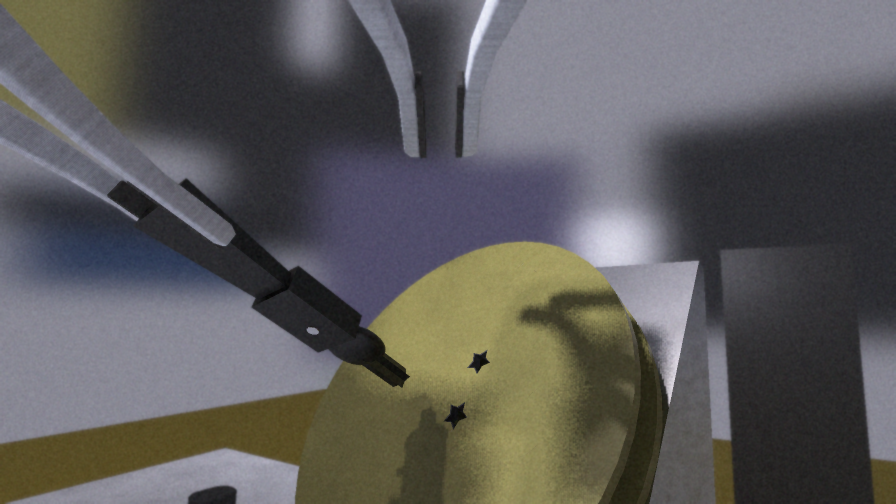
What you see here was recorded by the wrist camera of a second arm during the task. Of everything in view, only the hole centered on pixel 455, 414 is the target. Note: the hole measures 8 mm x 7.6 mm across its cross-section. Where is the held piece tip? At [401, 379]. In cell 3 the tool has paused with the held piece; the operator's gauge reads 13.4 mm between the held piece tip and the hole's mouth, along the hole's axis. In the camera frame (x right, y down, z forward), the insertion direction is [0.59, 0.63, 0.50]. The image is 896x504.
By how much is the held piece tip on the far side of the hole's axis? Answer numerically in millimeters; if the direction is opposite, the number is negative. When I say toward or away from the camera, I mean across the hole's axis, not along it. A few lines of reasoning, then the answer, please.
Tip at [401, 379], hole at [455, 414]
Gap along the axis ≈ 13.4 mm
Pushed straight in, it lands at [428, 400]
Its miss has a component of 30.8 px away from the camera
Scale that way ≈ 2.19 px/mm
Offset = 30.8 / 2.19 = 14.1 mm
=> 14.1
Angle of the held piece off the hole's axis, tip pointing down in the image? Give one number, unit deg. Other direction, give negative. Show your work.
Tip at [401, 379]
50 mm back along its center line: [273, 286]
If it were straight, that would be at [275, 280]
The difference has a component of 5.3 px down in the image
At about 4.12 px/mm, that's 5.3 / 4.12 = 1.3 mm
Its tail end leans asin(1.3 / 50) = 1° that way, so its tip points up in the image
=> -1
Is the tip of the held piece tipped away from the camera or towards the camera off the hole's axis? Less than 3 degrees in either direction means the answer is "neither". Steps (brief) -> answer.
If it were straight, the held piece would be seen about 54° from end-on
It's seen about 52° from end-on
Its tail end leans 54 - 52 = 2° towards the camera, so its tip points away from the camera
=> neither
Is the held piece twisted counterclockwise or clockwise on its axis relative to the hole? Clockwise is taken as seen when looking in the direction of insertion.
counterclockwise
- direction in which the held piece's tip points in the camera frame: [0.59, 0.61, 0.54]
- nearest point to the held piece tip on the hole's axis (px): [428, 392]
